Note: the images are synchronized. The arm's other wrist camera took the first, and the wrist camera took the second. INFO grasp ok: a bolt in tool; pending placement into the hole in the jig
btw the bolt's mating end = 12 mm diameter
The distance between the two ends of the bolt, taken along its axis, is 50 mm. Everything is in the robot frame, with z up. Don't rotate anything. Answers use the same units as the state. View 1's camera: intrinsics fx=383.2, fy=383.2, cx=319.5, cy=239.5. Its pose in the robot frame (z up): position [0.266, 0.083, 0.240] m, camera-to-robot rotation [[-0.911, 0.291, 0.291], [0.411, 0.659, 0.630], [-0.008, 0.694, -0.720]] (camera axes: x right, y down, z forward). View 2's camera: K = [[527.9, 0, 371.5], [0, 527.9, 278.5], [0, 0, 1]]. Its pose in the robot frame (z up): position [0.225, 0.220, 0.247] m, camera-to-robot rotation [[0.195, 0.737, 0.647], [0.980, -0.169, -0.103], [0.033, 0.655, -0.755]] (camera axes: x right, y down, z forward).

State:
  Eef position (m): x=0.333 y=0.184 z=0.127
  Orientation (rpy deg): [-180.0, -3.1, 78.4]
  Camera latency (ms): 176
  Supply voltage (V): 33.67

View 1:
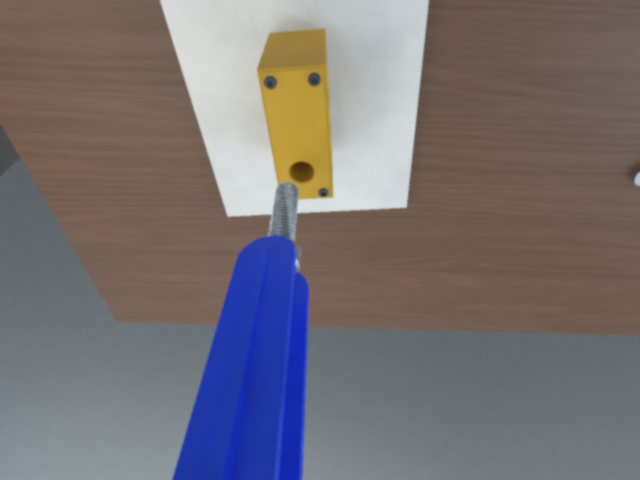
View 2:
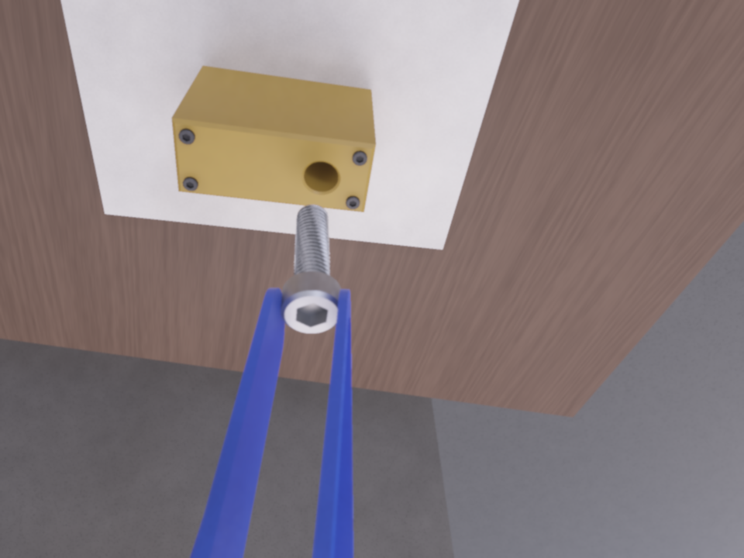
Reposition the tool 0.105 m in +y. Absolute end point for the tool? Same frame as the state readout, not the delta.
x=0.333 y=0.289 z=0.127
